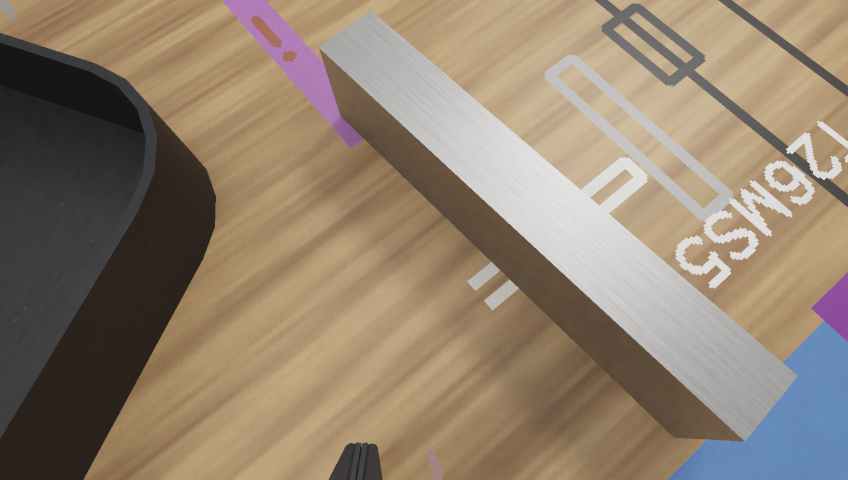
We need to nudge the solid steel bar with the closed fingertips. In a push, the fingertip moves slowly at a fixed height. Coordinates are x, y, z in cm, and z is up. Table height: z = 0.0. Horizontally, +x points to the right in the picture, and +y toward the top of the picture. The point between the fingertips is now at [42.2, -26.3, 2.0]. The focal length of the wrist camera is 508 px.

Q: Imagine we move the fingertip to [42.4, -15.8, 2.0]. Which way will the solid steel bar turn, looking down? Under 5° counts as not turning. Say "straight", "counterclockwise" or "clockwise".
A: clockwise
